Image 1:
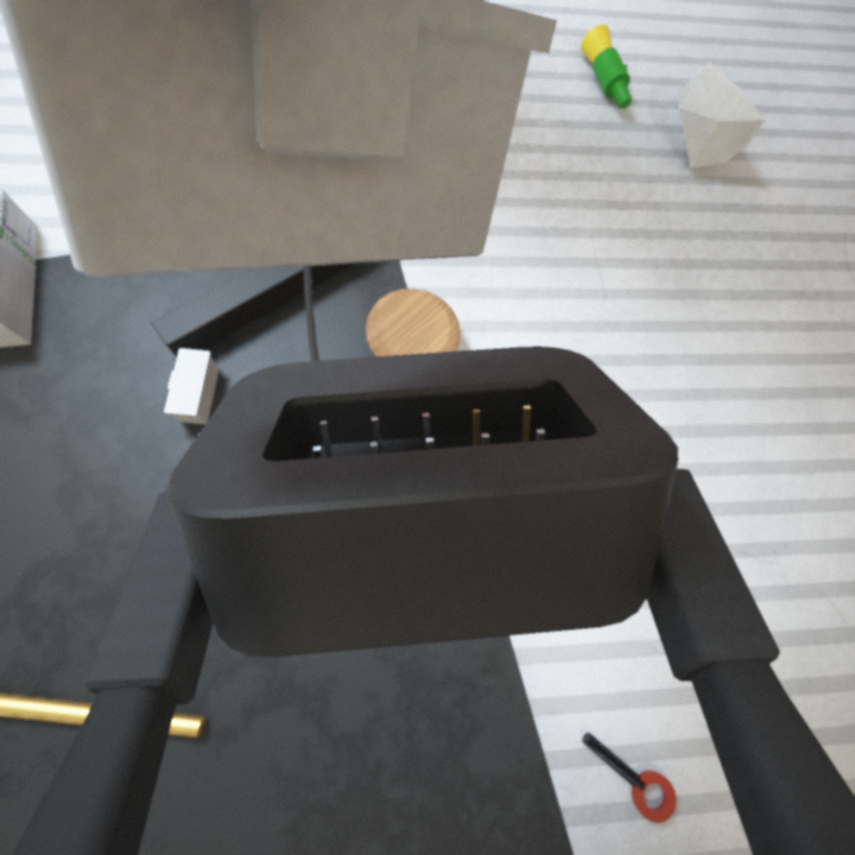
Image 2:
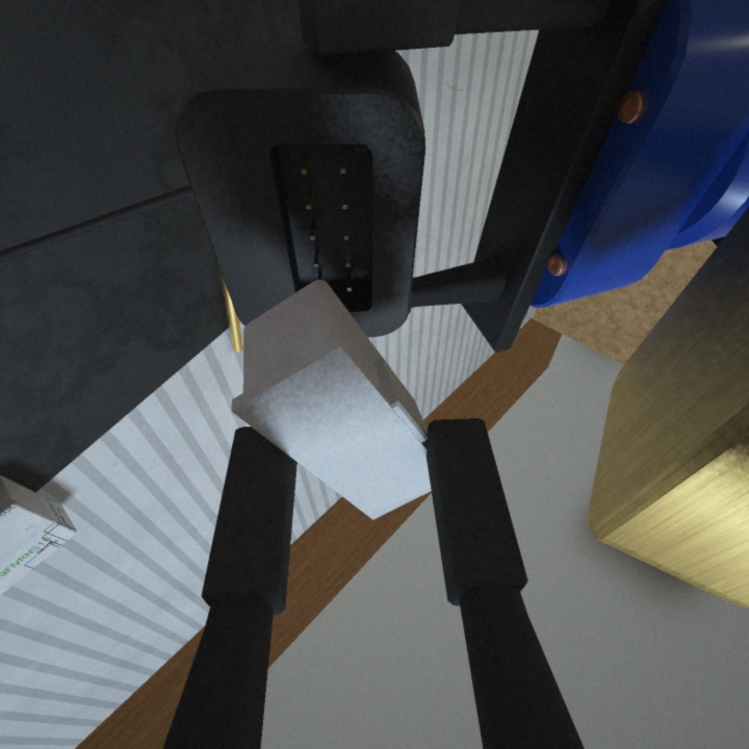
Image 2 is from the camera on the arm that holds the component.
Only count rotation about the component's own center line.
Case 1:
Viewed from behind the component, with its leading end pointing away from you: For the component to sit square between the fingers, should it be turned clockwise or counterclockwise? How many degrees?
Clockwise, 29 deg
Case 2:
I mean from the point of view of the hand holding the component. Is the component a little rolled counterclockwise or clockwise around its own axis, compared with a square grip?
Counterclockwise
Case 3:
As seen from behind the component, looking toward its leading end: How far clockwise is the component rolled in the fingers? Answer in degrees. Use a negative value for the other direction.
-29
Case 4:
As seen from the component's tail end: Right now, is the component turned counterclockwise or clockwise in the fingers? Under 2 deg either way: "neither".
Counterclockwise
